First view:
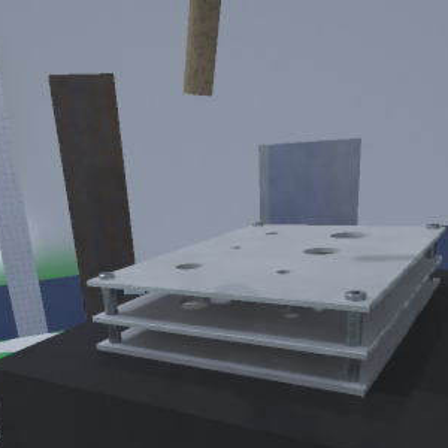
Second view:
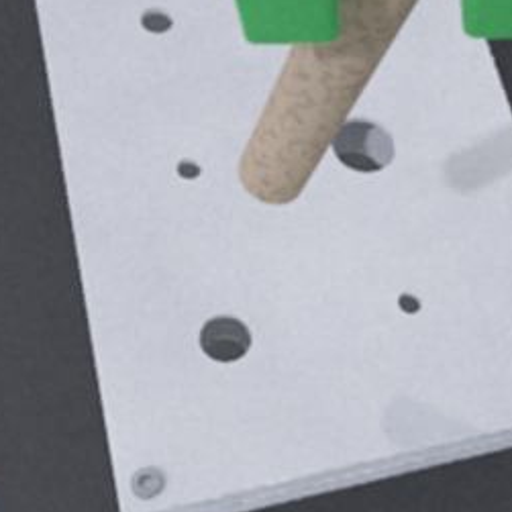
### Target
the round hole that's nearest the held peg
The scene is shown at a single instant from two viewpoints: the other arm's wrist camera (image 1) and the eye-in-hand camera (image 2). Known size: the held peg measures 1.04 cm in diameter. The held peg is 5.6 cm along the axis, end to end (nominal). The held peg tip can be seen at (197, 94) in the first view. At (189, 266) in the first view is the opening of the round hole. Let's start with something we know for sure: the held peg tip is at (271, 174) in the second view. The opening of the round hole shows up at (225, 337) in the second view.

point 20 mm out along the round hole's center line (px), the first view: (185, 215)
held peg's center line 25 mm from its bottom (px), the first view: (204, 10)
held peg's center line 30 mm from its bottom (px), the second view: (335, 54)
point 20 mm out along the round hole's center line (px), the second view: (226, 302)
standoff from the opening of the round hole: 61.5 mm
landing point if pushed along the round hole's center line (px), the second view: (255, 317)
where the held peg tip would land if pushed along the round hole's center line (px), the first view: (208, 265)
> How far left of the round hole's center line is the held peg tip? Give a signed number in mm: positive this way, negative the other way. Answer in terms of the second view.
-6.0
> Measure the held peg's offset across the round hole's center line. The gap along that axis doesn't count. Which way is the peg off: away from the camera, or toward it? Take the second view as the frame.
away
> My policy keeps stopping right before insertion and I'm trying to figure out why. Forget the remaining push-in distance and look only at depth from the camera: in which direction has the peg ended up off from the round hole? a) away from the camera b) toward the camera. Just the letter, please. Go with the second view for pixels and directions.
a
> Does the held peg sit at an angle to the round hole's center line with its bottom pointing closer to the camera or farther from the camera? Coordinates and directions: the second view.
closer
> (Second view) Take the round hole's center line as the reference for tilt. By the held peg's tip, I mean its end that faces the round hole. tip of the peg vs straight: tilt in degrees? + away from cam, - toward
-2°
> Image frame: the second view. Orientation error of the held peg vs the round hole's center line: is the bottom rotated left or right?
left
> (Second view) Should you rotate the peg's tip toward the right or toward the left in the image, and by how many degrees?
Toward the right, 12°
